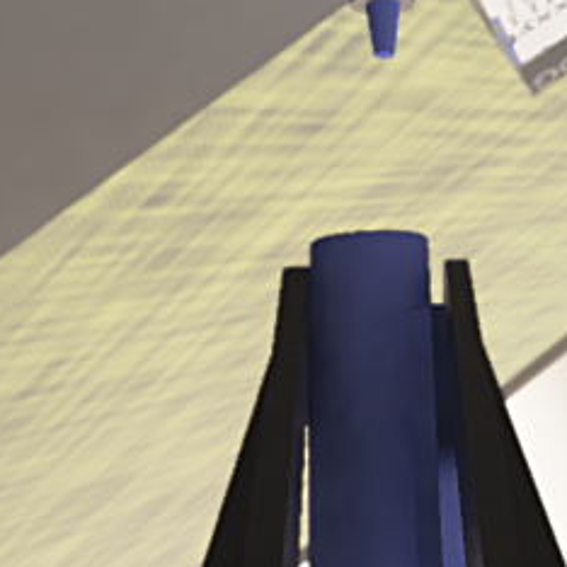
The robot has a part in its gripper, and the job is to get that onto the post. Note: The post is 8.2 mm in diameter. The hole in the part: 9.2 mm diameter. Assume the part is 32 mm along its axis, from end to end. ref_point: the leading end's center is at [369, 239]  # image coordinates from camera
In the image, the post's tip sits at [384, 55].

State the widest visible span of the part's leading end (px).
120
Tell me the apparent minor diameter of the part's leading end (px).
19
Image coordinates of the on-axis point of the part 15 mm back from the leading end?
[373, 417]
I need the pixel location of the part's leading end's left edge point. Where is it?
[309, 242]
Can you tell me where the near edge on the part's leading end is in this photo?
[368, 229]
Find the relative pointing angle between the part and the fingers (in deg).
44.4
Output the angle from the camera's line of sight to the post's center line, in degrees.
72.6
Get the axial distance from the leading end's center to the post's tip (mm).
19.3
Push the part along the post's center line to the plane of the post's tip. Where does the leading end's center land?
[365, 46]
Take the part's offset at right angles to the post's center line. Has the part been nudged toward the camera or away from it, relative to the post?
Toward it
